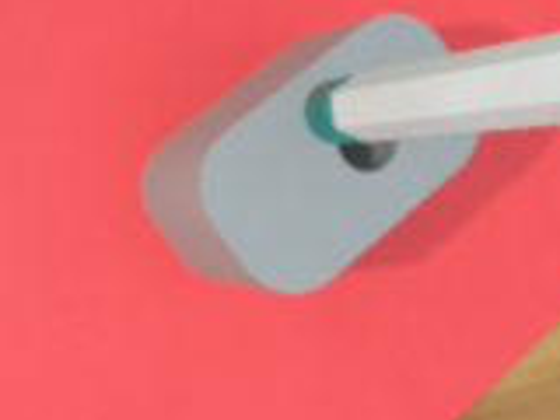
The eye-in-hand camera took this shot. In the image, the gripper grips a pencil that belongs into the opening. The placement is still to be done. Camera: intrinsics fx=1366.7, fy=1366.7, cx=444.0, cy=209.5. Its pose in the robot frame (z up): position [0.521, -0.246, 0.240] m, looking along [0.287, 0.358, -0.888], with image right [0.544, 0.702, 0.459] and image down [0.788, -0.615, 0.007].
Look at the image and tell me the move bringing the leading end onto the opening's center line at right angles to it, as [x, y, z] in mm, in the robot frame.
[8.4, 5.3, 0.0]
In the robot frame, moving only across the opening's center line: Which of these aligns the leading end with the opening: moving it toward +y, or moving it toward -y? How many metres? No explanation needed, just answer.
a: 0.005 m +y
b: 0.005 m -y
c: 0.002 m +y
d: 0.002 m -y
a
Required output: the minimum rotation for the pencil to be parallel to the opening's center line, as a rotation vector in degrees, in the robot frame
[0, 0, 0]
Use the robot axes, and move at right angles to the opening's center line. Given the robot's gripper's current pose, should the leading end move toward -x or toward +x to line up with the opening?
+x
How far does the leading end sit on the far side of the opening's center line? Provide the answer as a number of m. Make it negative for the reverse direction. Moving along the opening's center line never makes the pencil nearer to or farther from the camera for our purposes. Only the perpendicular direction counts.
-0.009
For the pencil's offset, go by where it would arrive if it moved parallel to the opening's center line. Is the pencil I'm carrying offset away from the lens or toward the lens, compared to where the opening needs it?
It's offset toward the lens.
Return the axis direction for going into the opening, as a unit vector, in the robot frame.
[0.00, 0.00, -1.00]
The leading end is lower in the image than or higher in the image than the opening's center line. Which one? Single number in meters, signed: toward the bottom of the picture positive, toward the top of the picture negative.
-0.005
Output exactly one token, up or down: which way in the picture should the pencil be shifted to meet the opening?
down
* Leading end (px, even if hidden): (332, 112)
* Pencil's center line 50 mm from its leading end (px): (492, 88)
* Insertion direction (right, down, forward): [-0.46, -0.01, 0.89]
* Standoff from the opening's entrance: 0.007 m
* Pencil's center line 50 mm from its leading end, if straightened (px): (492, 88)
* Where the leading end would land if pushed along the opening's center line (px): (314, 114)
